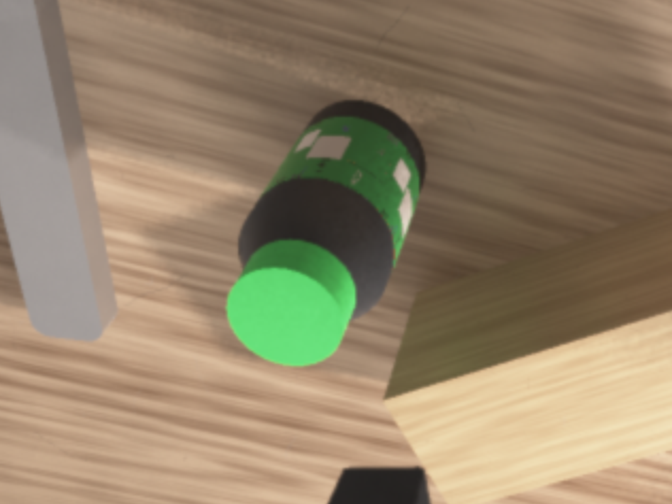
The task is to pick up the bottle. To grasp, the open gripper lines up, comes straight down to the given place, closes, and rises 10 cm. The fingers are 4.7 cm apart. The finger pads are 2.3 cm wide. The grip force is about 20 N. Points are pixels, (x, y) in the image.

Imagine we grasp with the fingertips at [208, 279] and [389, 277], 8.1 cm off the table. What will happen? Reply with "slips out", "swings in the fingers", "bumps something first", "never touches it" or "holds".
holds
